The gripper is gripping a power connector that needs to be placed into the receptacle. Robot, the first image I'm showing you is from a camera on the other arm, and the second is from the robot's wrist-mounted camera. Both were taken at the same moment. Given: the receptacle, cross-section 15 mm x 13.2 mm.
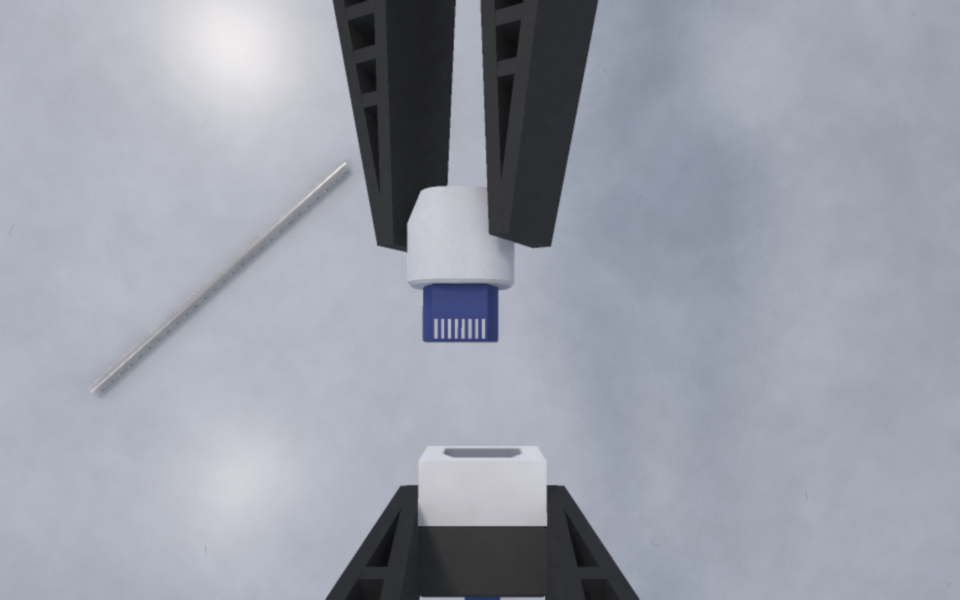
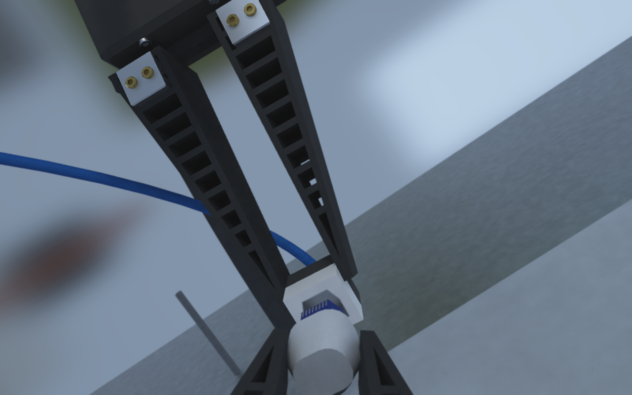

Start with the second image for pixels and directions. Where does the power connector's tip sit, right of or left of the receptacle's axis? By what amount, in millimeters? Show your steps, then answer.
Tip at (324, 320), receptacle at (323, 310)
Gap along the axis ≈ 21.4 mm
Pushed straight in, it lands at (324, 291)
Its miss has a component of 0.9 px right
Scale that way ≈ 2.67 px/mm
Offset = 0.9 / 2.67 = 0.3 mm
So: Right, 0.3 mm
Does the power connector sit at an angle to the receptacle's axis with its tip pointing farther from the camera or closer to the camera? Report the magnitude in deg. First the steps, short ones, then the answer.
Tip at (324, 320)
20 mm back along its center line: (323, 356)
If it were straight, that would be at (323, 356)
The difference has a component of 0.1 px farther from the camera
At about 3.11 px/mm, that's 0.1 / 3.11 = 0.0 mm
Its tail end leans asin(0.0 / 20) = 0° that way
So: 0 degrees
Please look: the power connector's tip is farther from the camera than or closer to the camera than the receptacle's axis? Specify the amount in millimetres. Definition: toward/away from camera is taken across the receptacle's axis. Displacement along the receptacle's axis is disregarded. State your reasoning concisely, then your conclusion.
The second image: tip at (324, 320), receptacle at (323, 310)
The first image: tip at (460, 341), receptacle at (482, 453)
Let g be the gap along the axis, d the offset away from the second image's camera, and s the offset to the right in the second image
s ≈ 0.3 mm
In the second image it looks 3.3 mm out along the axis: 0.47 g + 0.88 d = 3.3
In the first image it looks 20.4 mm out along the axis: 0.99 g + 0.11 d + 0.07 s = 20.4
Solving: g = 21.4 mm, d = -7.7 mm
So: Closer, 7.7 mm
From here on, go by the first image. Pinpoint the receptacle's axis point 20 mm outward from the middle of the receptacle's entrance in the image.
(482, 350)
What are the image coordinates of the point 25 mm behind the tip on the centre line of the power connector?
(461, 211)
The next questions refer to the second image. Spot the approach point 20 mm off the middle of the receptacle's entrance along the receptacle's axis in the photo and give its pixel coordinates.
(322, 339)
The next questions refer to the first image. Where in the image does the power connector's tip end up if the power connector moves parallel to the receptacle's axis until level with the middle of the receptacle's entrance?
(460, 457)
